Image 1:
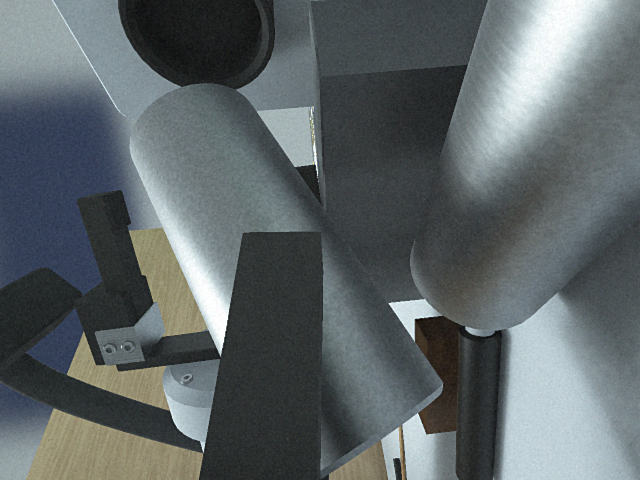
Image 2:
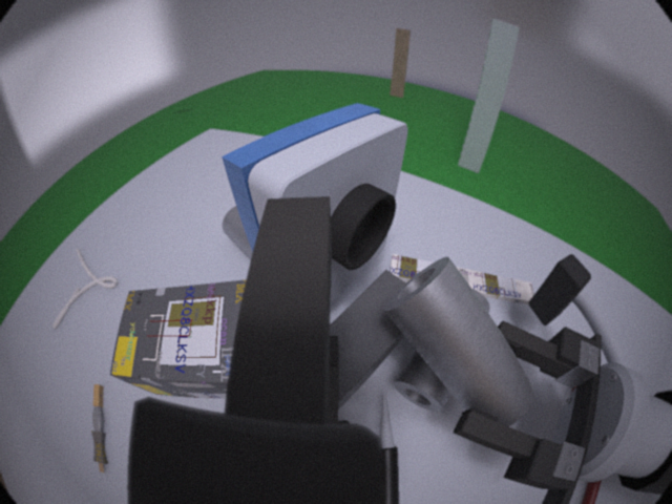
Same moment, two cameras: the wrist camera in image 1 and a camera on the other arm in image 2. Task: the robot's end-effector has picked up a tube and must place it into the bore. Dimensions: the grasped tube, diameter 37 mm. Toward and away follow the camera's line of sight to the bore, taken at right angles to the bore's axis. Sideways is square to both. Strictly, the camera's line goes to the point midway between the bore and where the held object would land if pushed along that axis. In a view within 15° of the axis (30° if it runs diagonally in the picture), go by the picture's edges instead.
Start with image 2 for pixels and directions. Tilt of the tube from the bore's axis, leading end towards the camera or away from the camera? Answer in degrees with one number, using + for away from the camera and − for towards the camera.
-17
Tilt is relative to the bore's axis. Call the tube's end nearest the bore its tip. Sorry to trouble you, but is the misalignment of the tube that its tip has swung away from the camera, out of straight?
No
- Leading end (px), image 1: (198, 140)
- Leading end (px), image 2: (416, 283)
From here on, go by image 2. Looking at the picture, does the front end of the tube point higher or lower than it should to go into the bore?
higher
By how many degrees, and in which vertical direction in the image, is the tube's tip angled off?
19° up
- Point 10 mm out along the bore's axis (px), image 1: (198, 49)
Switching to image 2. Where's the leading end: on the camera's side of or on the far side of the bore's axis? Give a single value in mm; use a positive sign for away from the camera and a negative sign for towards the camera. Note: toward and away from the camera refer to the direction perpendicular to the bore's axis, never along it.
-9.8
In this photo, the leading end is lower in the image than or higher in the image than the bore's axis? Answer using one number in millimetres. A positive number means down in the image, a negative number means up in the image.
8.8
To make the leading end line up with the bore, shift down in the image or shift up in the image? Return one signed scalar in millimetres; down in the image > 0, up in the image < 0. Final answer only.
-8.8
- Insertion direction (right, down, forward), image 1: [-0.10, -0.85, 0.52]
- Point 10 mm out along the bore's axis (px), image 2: (388, 243)
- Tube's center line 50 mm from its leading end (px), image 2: (473, 360)
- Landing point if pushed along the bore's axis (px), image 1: (206, 69)
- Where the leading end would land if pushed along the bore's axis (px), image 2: (357, 245)
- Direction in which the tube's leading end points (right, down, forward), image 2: [-0.63, -0.77, 0.11]
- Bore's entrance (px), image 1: (200, 30)
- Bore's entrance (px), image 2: (372, 234)
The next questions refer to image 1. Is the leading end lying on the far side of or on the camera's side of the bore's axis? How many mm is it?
Far side, 12.9 mm
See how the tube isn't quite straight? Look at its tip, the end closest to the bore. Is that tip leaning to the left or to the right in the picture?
Left
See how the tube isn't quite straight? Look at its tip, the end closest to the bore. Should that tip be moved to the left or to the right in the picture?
Right
